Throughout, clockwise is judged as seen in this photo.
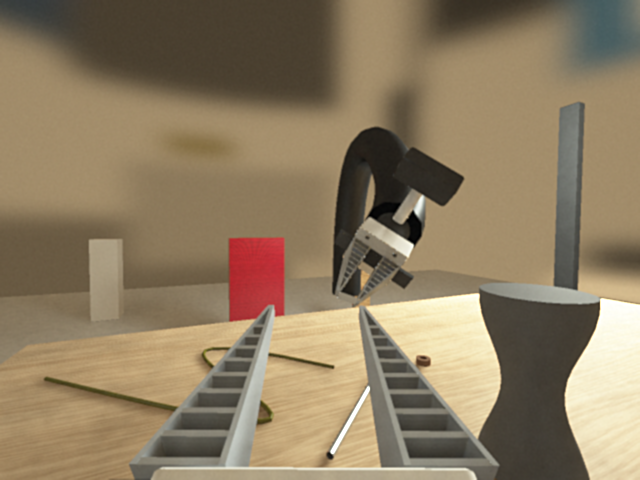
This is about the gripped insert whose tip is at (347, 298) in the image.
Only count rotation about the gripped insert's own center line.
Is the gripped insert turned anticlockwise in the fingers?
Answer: yes

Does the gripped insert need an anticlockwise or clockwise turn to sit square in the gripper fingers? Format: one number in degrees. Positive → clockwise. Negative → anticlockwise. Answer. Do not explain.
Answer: 15
